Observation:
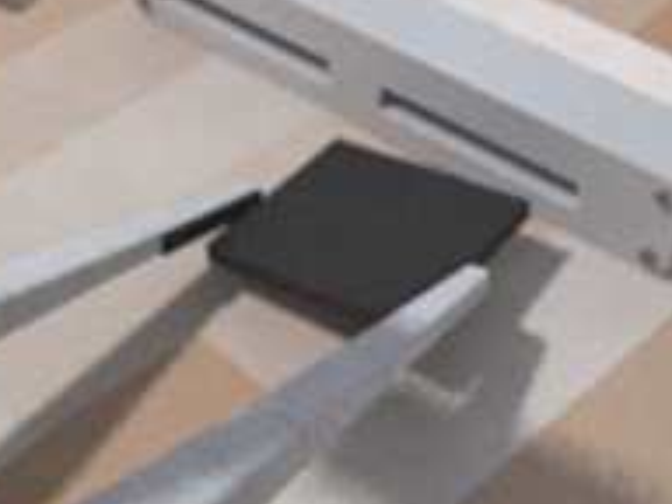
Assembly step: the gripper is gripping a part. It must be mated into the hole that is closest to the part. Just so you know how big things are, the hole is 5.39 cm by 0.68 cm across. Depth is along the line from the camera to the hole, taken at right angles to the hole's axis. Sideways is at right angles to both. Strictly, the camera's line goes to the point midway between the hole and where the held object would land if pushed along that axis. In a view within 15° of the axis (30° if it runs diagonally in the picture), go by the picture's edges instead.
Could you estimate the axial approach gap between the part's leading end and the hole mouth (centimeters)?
1.45 cm
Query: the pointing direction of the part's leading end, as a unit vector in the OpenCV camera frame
[0.56, -0.48, 0.68]
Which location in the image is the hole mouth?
(475, 146)
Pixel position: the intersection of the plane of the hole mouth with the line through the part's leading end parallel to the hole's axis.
(464, 141)
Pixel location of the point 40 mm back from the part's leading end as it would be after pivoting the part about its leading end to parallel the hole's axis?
(325, 280)
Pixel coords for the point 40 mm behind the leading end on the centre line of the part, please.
(326, 270)
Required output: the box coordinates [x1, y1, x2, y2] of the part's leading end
[337, 136, 530, 217]
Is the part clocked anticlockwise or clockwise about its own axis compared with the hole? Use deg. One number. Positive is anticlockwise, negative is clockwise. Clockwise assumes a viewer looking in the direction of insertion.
+11.1
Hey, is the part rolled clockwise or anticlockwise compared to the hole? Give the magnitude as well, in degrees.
Anticlockwise, 11.1°
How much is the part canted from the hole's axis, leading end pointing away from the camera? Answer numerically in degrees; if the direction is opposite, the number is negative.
+4.0
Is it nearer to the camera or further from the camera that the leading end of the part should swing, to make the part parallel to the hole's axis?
Nearer
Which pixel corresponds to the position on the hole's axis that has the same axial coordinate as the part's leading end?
(441, 180)
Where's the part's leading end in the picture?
(430, 175)
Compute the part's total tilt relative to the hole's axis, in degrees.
4.4°
